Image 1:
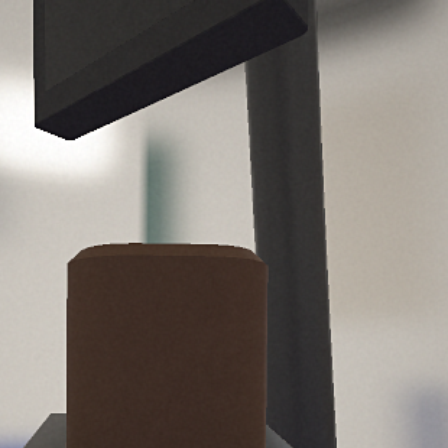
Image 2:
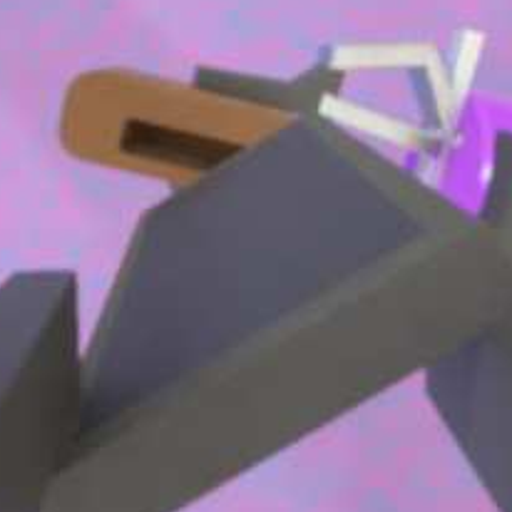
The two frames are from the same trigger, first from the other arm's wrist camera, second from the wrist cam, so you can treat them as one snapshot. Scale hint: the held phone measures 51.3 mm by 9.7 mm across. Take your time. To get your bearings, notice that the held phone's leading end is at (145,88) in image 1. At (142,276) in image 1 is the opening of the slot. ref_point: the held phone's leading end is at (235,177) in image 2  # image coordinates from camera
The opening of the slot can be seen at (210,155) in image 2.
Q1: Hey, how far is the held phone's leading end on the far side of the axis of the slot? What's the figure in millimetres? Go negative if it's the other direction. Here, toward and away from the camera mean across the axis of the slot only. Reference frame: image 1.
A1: -6.6

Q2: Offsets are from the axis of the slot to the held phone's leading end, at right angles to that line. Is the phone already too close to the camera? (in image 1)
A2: Yes

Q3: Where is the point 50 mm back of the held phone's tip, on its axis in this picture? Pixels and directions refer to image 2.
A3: (243,223)

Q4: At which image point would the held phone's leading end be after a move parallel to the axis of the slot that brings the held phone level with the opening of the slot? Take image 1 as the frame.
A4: (144,270)

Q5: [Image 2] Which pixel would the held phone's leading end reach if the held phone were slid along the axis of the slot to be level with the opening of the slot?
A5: (232,160)

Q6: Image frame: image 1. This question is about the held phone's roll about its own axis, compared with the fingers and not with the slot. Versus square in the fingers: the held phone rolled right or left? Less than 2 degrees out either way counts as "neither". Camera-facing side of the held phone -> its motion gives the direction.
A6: right

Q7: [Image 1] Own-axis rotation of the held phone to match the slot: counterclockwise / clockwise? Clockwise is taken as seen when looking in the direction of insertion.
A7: clockwise

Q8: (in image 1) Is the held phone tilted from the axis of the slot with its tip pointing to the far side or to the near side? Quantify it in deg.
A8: far side, 1 degree

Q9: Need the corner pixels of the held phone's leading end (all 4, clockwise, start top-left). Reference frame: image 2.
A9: (137,214), (313,107), (333,140), (158,246)

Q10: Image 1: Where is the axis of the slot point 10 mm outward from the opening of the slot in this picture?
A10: (142,220)

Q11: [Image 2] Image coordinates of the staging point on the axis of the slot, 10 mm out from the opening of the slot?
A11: (210,160)

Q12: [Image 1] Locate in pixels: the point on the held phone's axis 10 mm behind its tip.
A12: (145,25)

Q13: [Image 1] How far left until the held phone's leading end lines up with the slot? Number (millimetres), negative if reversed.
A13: +0.3
